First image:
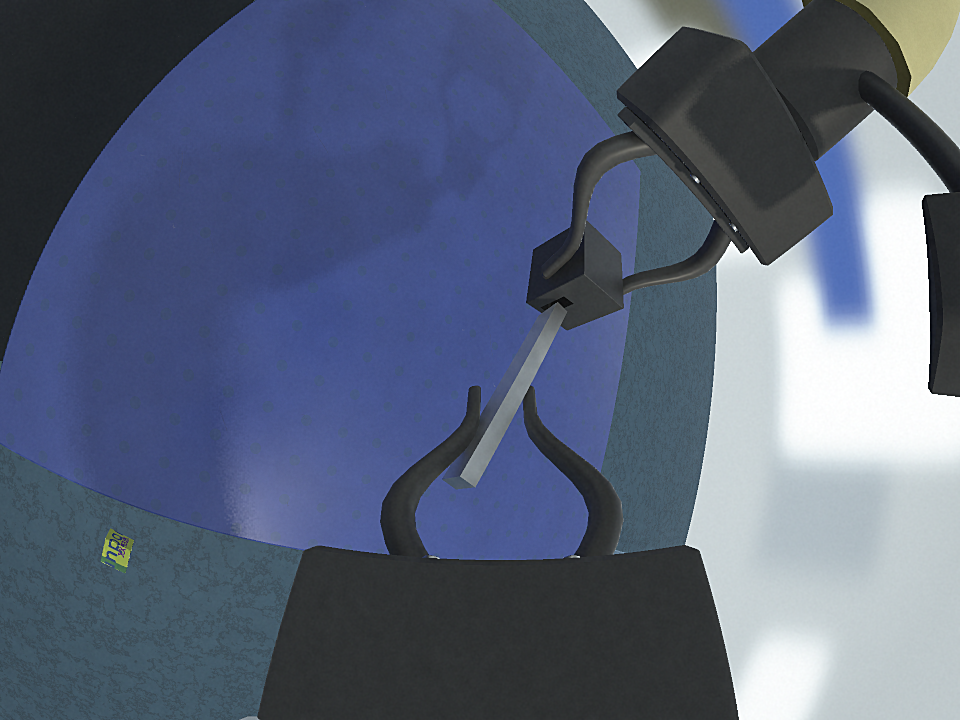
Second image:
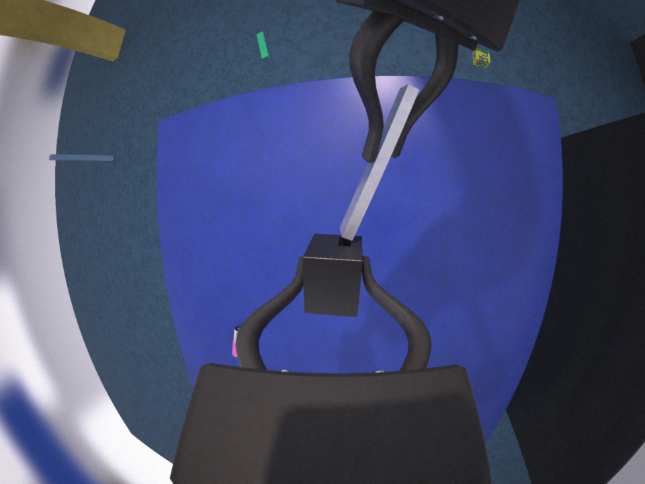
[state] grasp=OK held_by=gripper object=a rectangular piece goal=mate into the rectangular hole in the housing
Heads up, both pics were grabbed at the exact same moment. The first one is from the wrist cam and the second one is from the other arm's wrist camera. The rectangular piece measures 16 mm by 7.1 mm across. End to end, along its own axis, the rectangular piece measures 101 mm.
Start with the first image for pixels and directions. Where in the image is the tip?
[552, 313]
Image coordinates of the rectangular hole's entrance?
[556, 305]
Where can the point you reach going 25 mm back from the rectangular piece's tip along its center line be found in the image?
[535, 345]
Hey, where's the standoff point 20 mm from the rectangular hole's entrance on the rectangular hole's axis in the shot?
[553, 338]
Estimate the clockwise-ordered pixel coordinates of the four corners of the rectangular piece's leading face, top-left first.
[538, 315], [557, 301], [567, 311], [548, 324]
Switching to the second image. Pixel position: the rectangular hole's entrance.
[344, 241]
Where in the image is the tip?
[345, 234]
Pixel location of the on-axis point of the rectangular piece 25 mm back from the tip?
[361, 199]
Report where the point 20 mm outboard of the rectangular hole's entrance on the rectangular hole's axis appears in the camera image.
[346, 211]
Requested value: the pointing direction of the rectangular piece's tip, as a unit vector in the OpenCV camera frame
[-0.36, 0.85, 0.38]
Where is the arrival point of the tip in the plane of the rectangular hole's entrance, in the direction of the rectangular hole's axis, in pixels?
[345, 240]
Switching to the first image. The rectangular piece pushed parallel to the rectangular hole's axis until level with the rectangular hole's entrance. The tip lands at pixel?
[553, 306]
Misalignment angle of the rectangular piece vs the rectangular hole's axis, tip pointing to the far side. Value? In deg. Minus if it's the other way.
14
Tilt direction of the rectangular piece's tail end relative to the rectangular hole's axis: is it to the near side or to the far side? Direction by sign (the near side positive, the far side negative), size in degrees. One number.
14
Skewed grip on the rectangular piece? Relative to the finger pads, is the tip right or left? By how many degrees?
25 degrees right
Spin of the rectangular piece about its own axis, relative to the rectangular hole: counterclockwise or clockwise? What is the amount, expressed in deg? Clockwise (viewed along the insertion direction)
10 degrees counterclockwise
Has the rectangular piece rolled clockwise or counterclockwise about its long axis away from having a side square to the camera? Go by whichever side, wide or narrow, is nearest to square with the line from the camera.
Clockwise
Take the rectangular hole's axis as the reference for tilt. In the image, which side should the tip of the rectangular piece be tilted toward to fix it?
Left
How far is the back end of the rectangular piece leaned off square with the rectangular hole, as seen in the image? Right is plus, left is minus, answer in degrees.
-15°
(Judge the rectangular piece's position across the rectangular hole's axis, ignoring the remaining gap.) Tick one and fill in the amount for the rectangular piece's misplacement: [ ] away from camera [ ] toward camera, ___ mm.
Away from camera, 2 mm
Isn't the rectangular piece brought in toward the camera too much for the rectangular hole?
No
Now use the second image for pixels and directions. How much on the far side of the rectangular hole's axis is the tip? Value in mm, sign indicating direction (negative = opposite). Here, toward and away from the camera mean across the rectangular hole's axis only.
2
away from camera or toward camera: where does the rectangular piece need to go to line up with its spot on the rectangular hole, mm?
toward camera, 2 mm
